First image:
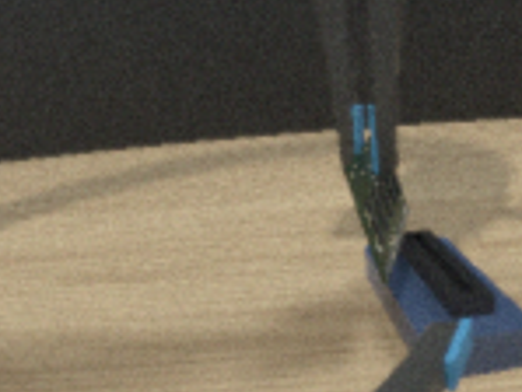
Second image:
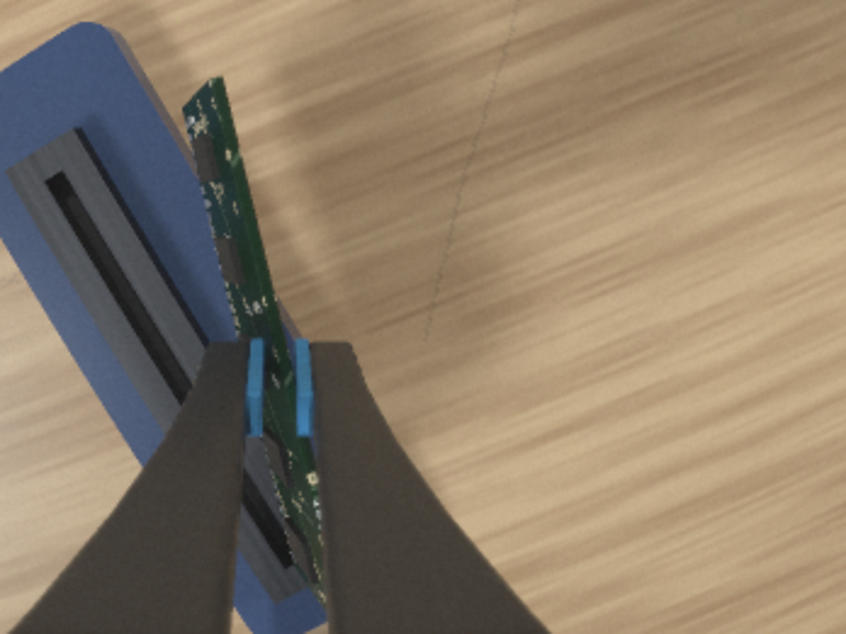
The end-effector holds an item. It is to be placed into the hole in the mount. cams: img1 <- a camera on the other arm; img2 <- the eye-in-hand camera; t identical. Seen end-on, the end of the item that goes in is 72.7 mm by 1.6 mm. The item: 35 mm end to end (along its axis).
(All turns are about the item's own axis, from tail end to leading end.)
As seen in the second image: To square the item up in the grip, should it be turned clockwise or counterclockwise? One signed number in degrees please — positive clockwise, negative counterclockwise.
14
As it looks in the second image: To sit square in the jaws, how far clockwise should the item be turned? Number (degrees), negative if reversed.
14
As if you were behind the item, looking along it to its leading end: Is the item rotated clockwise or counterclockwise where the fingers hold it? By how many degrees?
14 degrees counterclockwise
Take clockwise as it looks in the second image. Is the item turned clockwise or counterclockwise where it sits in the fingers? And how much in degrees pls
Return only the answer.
14 degrees counterclockwise
